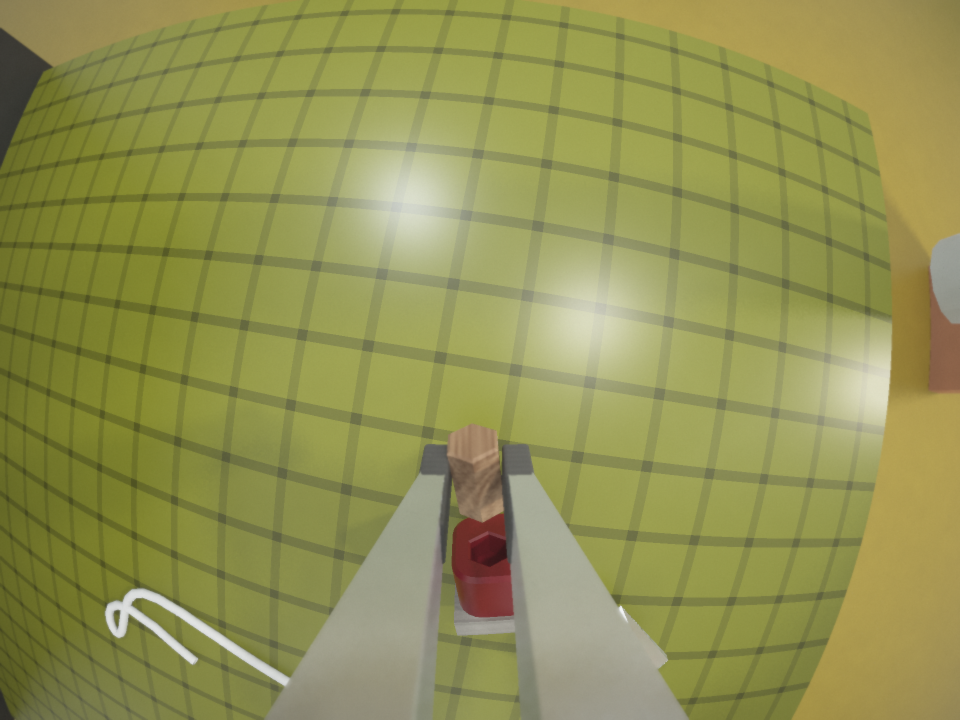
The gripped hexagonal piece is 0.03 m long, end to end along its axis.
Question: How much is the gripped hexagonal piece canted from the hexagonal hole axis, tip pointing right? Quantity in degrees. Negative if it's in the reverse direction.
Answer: 1.3
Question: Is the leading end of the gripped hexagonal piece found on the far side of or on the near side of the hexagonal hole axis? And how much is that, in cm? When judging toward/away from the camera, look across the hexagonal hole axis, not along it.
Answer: 1.4 cm to the near side
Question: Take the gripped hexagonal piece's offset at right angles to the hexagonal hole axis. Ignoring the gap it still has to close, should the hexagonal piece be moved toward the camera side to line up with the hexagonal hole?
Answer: No
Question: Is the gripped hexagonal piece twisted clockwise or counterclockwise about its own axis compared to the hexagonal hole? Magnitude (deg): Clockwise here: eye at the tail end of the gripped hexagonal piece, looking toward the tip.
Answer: 0.1° clockwise
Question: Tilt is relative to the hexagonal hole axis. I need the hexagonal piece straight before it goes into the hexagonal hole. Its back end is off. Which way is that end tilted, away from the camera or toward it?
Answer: Toward the camera.
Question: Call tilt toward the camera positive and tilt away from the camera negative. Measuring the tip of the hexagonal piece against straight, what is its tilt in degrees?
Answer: -7.2°
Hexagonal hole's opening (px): (488, 548)
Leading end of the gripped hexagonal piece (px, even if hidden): (482, 503)
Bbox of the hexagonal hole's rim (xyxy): [470, 533, 508, 564]
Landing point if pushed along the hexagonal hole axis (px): (490, 575)
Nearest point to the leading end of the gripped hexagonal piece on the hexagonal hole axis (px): (480, 476)
